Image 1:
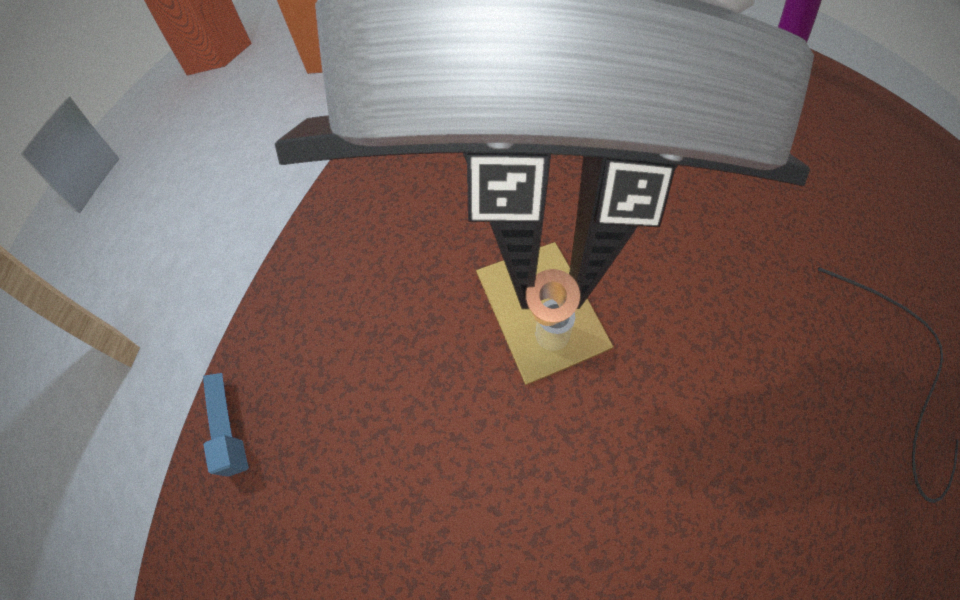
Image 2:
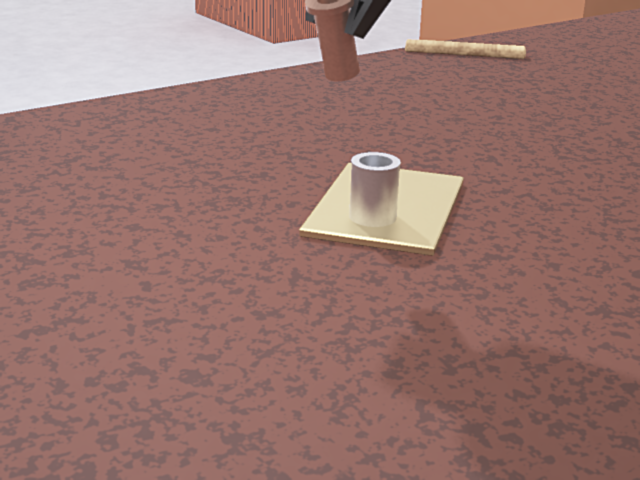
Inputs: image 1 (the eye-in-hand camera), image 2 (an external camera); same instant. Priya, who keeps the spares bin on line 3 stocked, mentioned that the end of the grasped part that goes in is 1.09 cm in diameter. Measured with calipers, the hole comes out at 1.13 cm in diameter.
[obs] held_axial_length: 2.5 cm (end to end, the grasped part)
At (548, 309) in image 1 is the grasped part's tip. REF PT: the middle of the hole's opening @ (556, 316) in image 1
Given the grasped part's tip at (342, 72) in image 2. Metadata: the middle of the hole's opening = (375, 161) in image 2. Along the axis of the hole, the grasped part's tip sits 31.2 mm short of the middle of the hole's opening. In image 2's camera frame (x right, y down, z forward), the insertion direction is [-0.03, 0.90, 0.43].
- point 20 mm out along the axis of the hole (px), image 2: (379, 102)
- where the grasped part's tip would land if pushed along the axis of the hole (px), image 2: (339, 166)
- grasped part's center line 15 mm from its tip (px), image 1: (550, 301)
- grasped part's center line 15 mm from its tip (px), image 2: (334, 28)
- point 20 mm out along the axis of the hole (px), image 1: (560, 293)
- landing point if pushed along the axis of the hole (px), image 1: (543, 343)
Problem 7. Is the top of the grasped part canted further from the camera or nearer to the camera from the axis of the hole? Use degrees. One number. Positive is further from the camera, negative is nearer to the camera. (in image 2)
-13.3
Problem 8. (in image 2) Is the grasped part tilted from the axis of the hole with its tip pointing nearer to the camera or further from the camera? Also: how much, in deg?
further, 13.3°
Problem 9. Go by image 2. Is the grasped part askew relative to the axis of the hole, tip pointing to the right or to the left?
right
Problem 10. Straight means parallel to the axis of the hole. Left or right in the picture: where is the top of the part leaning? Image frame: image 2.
Left
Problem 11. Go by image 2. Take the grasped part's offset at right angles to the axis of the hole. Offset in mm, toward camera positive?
6.5 mm
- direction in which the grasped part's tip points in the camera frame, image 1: [0.11, 0.18, 0.98]
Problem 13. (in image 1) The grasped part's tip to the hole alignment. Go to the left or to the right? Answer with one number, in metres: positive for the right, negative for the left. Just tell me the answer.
0.0034
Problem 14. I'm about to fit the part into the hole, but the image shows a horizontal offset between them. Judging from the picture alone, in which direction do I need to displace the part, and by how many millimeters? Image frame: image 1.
Right, 3.4 mm.
